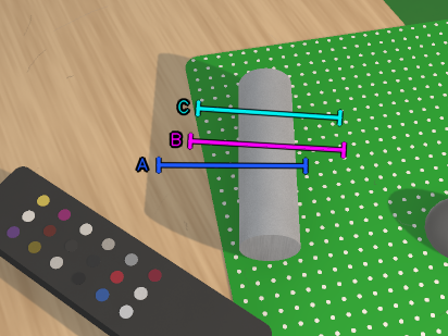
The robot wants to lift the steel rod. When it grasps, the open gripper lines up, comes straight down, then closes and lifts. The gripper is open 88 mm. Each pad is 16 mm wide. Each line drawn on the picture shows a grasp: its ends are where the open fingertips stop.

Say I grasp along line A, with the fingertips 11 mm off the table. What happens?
It's held firmly, and lifts cleanly.
